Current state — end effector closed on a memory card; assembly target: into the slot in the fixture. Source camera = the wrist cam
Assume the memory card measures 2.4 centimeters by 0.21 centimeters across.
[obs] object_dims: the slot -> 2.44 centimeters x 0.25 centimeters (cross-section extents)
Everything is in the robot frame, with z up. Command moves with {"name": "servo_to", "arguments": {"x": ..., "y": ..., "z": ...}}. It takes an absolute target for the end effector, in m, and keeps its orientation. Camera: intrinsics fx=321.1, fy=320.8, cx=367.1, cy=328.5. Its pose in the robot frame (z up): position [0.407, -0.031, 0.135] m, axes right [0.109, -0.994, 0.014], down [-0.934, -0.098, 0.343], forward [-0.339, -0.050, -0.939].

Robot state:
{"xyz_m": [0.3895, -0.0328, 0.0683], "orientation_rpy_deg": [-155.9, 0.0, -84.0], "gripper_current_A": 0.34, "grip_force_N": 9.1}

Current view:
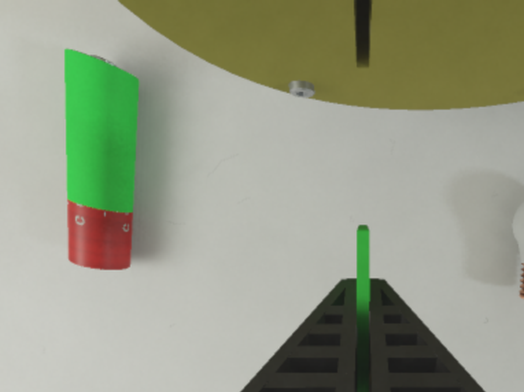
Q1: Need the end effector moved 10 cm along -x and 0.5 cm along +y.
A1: {"name": "servo_to", "arguments": {"x": 0.2895, "y": -0.0278, "z": 0.0683}}
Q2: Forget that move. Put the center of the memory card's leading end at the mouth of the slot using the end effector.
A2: {"name": "servo_to", "arguments": {"x": 0.4185, "y": -0.0297, "z": 0.0683}}
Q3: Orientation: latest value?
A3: [-155.9, 0.0, -84.0]
